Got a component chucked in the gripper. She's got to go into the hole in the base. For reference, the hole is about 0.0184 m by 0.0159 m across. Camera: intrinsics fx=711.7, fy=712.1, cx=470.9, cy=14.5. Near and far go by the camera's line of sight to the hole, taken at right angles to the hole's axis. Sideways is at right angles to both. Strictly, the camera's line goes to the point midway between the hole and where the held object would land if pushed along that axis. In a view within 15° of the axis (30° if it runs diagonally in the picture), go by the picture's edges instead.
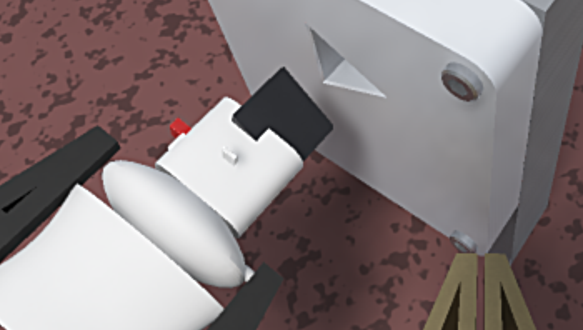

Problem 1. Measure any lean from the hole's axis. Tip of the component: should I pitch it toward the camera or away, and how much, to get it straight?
Toward, 2.2°
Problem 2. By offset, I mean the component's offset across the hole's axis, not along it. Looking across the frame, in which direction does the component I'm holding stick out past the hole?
To the left.
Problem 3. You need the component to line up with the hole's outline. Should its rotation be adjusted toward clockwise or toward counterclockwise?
It should be adjusted toward counterclockwise.
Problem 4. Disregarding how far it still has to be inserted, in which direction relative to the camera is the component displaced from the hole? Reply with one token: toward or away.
away
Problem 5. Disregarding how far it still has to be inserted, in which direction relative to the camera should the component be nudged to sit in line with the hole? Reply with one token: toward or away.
toward
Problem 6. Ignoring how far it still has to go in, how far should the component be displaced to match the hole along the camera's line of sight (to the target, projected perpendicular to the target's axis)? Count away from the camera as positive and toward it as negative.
-2 mm
